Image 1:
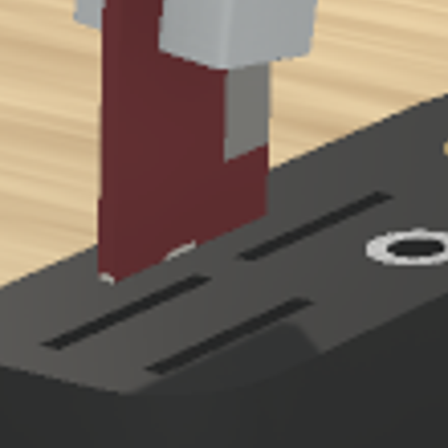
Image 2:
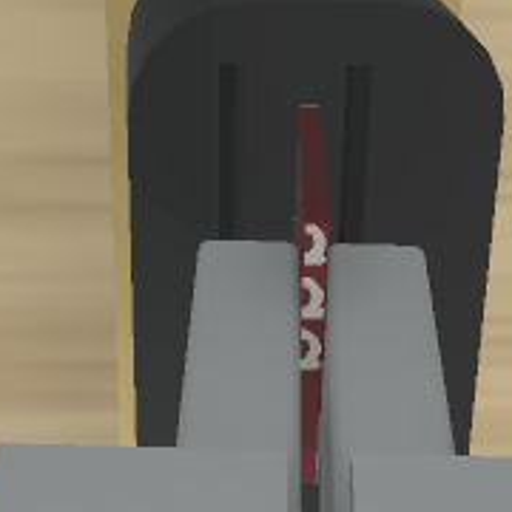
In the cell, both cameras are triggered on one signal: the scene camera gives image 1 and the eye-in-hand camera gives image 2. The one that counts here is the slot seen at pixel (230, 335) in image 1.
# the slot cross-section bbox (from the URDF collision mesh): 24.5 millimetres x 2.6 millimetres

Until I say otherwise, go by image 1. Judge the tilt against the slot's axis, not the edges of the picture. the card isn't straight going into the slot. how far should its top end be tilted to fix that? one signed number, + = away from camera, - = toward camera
+4°
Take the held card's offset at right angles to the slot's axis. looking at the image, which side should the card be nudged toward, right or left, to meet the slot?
right
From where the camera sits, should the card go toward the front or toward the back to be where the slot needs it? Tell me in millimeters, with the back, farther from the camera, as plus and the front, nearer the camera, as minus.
-6.0 mm
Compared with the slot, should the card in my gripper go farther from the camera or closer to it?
It should go closer to the camera.
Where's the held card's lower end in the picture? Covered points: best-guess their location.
(182, 247)
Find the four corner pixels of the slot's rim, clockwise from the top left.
(141, 369), (296, 297), (317, 302), (162, 374)
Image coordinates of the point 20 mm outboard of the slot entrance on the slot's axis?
(220, 144)
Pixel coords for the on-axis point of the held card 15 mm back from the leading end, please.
(186, 108)
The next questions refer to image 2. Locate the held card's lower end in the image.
(305, 219)
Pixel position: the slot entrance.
(231, 178)
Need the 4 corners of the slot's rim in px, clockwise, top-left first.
(219, 64), (245, 64), (242, 283), (218, 283)
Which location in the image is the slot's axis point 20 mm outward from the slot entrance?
(246, 249)
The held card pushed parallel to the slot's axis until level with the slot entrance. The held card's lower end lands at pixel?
(297, 194)
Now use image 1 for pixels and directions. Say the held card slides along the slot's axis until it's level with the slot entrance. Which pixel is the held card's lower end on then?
(187, 317)
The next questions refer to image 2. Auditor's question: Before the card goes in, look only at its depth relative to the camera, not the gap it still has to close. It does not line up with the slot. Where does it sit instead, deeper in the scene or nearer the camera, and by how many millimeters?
Deeper in the scene, 3.7 mm
